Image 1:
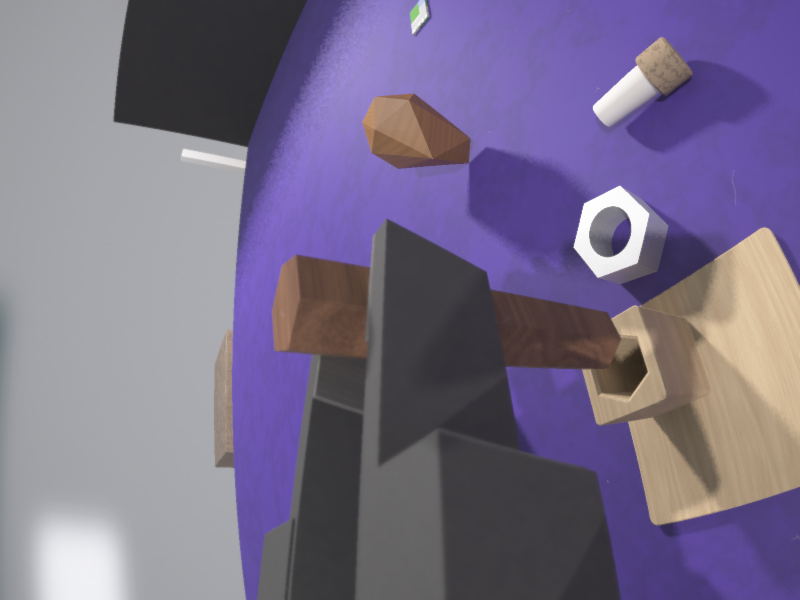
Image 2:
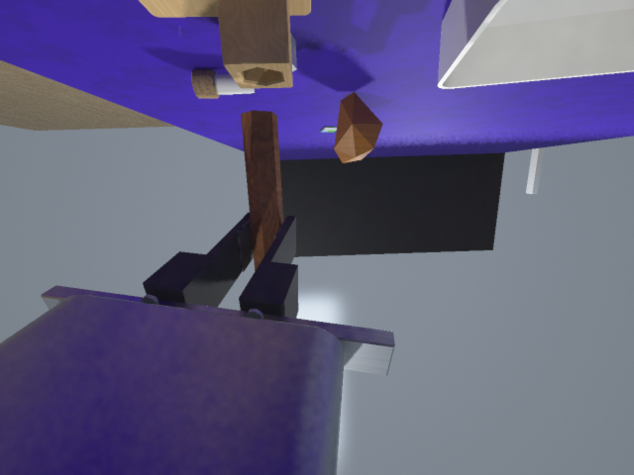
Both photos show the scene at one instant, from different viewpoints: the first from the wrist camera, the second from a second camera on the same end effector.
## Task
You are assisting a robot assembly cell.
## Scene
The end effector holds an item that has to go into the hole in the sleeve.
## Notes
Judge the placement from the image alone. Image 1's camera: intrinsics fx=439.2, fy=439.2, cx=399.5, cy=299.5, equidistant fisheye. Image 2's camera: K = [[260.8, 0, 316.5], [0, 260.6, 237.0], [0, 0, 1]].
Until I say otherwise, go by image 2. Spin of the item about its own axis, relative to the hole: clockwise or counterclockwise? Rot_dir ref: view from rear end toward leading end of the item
Counterclockwise
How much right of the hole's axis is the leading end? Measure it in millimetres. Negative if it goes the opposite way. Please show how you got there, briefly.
Leading end at (259, 114), hole at (262, 77)
Gap along the axis ≈ 14.2 mm
Pushed straight in, it lands at (256, 82)
Its miss has a component of 5.5 px left
Scale that way ≈ 2.21 px/mm
Offset = 5.5 / 2.21 = 2.5 mm
=> -2.5
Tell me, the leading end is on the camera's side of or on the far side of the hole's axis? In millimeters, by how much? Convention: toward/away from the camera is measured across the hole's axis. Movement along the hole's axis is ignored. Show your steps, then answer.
Image 2: leading end at (259, 114), hole at (262, 77)
Image 1: leading end at (595, 341), hole at (617, 367)
Let g be the gap along the axis, d the offset away from image 2's camera, and s the offset to the right in image 2
s ≈ -2.5 mm
In image 2 it looks 15.5 mm out along the axis: 0.95 g + 0.32 d = 15.5
In image 1 it looks -7.0 mm across the axis (down is positive): -0.97 d + 0.26 s = -7.0
Solving: g = 14.1 mm, d = 6.5 mm
=> 6.5 mm to the far side
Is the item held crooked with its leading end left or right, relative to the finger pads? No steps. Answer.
Left
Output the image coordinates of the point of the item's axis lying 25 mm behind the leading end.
(263, 167)
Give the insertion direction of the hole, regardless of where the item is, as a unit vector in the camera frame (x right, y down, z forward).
[-0.03, -0.97, -0.22]
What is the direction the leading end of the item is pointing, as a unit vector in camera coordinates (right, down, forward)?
[-0.03, -0.97, -0.22]
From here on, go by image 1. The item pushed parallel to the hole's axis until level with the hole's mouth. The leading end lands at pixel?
(620, 344)
